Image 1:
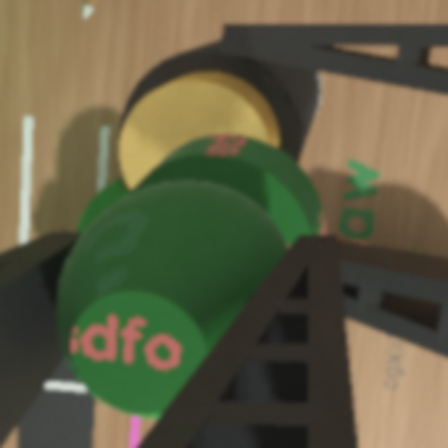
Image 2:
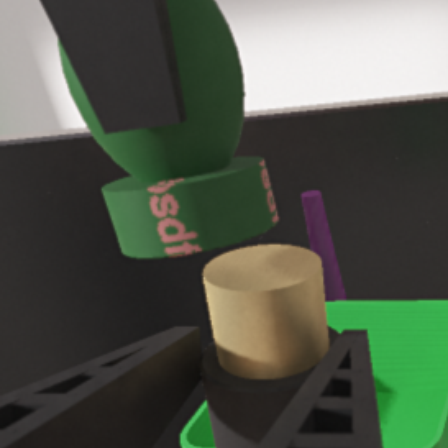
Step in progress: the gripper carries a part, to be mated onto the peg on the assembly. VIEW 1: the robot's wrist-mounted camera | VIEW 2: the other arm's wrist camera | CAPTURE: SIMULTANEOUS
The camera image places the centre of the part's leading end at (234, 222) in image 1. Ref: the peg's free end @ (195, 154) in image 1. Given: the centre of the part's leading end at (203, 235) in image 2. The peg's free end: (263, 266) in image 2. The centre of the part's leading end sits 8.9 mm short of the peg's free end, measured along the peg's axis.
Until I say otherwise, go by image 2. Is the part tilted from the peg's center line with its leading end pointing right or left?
Right
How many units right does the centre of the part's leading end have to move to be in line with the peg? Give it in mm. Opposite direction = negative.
+9
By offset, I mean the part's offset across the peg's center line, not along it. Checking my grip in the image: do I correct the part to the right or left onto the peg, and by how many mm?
Right, 9 mm
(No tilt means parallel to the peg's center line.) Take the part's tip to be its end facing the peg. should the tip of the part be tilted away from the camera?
yes
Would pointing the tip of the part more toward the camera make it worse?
Yes
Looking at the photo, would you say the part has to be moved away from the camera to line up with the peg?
Yes
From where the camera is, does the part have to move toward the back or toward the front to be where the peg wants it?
back
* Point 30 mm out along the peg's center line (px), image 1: (160, 189)
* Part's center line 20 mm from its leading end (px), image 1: (196, 275)
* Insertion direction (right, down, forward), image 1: [-0.12, -0.21, 0.97]
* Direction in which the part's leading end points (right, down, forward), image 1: [0.01, -0.33, 0.94]
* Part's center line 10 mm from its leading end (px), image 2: (186, 176)
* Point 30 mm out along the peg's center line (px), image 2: (240, 99)
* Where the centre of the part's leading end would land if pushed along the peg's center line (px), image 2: (211, 282)
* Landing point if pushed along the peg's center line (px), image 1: (240, 210)
